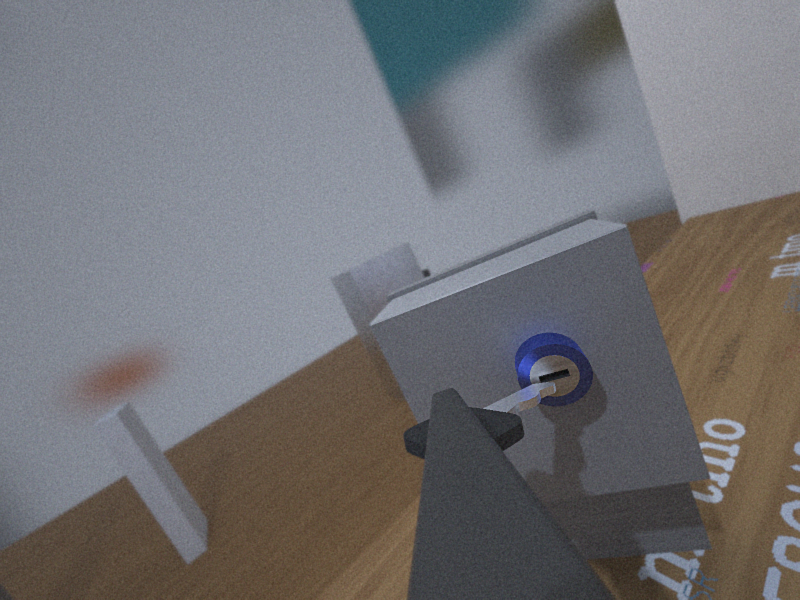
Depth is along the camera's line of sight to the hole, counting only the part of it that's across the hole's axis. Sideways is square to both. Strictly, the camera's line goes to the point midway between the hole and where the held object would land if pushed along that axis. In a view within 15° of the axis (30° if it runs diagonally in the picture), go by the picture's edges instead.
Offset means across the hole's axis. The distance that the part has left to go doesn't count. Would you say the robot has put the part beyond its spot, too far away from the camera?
Yes

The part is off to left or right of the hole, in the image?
Left

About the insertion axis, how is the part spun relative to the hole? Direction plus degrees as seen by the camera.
CW 4°

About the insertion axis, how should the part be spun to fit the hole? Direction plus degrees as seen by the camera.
CCW 4°

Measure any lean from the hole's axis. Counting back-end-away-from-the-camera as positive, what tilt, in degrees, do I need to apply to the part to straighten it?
22 degrees

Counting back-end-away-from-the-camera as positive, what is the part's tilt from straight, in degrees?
-22 degrees

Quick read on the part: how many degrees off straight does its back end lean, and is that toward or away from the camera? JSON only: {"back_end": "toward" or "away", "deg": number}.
{"back_end": "toward", "deg": 22}

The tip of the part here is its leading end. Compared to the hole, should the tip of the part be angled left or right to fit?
Left.

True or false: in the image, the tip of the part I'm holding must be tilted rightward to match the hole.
False
